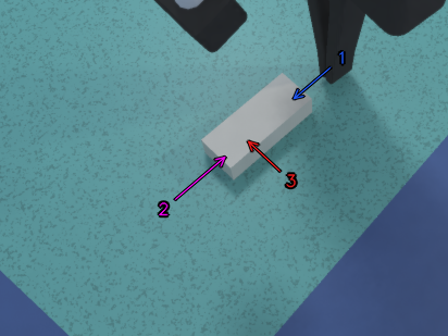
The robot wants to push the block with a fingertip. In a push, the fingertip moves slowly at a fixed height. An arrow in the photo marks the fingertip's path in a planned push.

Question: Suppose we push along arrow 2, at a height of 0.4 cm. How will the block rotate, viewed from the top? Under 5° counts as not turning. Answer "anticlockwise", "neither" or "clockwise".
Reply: neither
